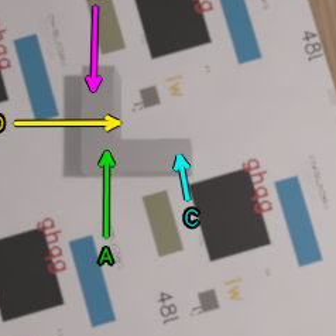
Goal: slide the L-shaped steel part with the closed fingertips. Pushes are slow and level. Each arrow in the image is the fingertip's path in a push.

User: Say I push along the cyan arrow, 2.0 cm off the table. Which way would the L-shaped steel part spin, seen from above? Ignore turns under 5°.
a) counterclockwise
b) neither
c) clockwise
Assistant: a
